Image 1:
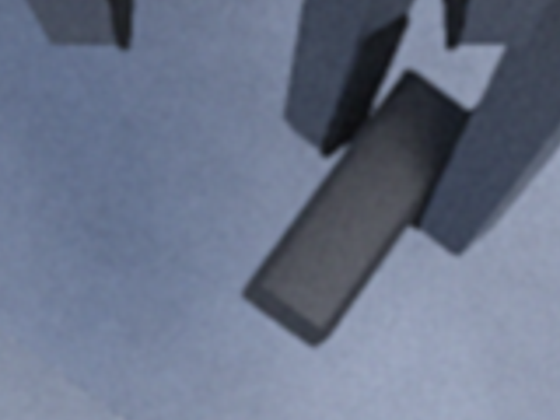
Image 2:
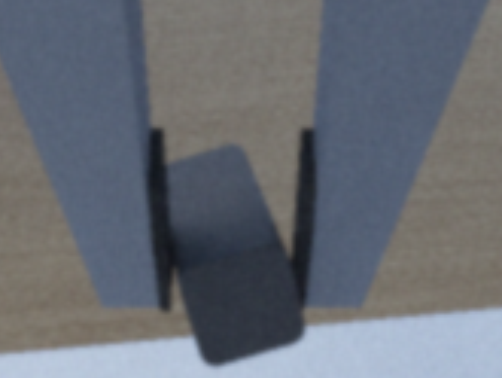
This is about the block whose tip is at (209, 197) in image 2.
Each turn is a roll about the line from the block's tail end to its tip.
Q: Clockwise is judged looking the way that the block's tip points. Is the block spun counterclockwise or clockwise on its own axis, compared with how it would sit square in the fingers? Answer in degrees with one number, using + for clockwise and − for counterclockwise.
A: -14.9
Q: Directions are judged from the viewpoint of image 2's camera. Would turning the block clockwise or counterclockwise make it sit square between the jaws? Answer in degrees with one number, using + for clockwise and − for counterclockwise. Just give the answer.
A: 14.9
